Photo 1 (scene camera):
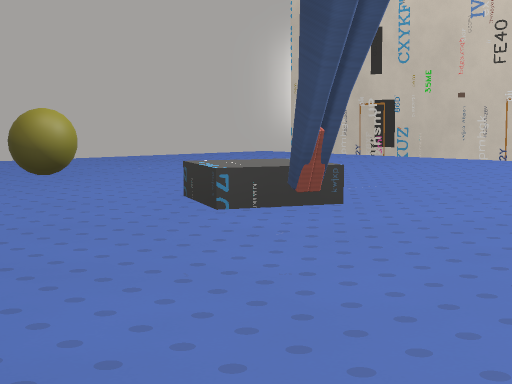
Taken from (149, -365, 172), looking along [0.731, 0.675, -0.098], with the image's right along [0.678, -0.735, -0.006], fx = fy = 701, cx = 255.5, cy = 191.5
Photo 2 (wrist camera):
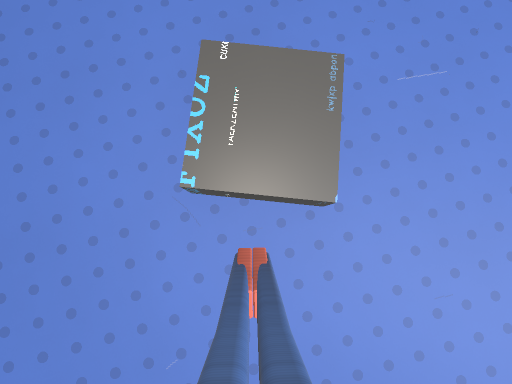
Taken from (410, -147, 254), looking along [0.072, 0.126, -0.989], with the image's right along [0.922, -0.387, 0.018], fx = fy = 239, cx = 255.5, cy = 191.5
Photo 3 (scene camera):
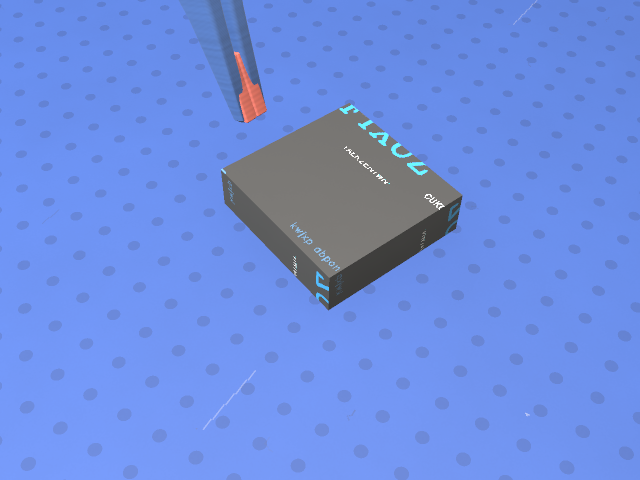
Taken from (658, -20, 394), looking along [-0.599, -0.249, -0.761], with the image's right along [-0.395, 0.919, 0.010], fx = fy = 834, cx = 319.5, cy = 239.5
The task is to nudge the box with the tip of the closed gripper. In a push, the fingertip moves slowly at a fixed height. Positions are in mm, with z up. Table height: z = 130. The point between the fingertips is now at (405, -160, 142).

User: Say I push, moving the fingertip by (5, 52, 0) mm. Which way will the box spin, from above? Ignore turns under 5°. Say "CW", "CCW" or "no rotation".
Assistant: CW

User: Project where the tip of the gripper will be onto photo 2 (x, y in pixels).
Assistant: (220, 151)

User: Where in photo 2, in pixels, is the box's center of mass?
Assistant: (264, 126)

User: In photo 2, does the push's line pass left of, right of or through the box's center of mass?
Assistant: Left of it
